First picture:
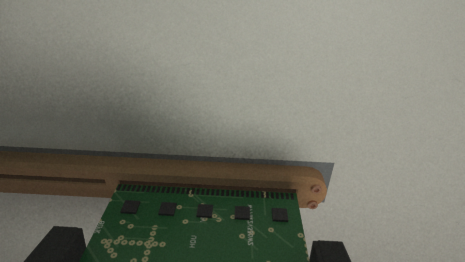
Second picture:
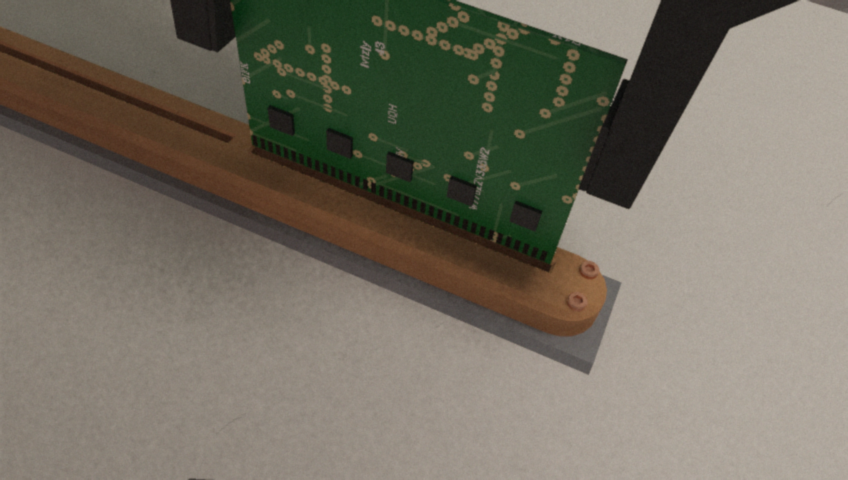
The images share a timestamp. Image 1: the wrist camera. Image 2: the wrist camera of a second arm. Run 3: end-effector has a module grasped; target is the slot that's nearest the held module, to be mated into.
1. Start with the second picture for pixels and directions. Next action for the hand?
It's lined up and straight, so slide it straight in.
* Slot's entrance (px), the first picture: (207, 187)
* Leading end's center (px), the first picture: (207, 189)
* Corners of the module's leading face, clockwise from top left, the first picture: (122, 183), (292, 192), (292, 195), (122, 186)
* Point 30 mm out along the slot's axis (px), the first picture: (198, 248)
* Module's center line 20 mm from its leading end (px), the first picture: (201, 228)
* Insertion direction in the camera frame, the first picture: [0.04, -0.53, 0.85]
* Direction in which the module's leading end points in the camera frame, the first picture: [0.04, -0.53, 0.85]
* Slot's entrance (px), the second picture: (396, 205)
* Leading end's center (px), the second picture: (396, 200)
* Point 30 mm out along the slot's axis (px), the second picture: (403, 108)
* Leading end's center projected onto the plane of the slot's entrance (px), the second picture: (396, 204)
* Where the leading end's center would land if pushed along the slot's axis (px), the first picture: (207, 187)
